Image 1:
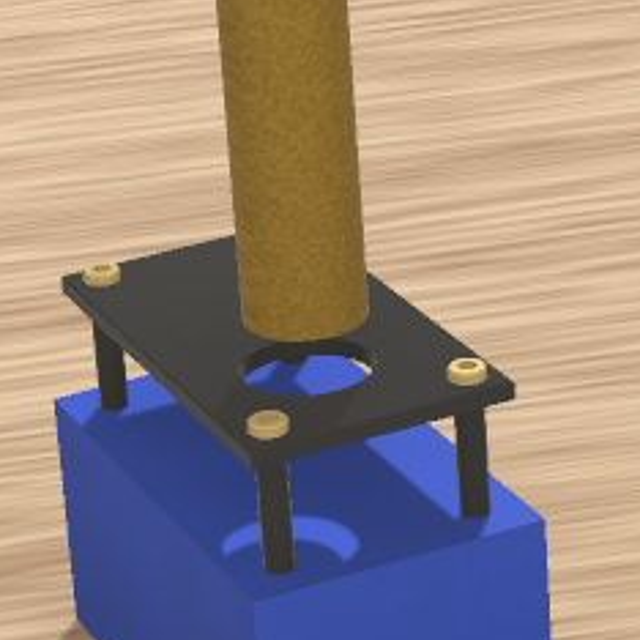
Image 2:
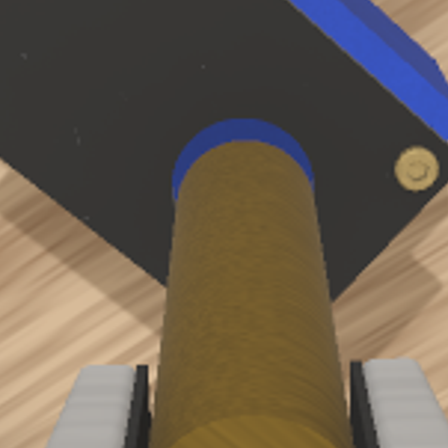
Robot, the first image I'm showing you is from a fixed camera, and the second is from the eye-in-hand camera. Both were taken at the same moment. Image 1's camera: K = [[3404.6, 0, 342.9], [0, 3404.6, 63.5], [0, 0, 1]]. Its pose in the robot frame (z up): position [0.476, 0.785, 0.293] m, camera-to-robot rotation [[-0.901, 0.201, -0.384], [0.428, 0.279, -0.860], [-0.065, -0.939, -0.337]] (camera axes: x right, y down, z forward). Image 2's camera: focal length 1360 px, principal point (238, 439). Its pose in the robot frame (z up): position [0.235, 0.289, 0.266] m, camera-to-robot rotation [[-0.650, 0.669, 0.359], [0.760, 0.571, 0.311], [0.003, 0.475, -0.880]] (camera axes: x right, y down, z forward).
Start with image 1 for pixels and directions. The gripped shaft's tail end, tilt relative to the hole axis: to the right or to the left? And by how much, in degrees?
0°

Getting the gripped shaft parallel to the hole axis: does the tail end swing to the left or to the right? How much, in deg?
0°
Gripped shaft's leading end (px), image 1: (305, 314)
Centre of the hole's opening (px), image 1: (307, 365)
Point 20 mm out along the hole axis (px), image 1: (298, 249)
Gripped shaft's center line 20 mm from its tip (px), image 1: (296, 197)
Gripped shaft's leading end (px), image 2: (245, 207)
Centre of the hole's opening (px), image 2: (242, 188)
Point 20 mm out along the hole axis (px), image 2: (243, 234)
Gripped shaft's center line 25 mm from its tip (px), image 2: (246, 270)
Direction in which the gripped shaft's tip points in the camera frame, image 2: [0.00, -0.47, 0.88]
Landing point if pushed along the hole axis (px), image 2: (245, 188)
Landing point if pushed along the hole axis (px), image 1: (309, 366)
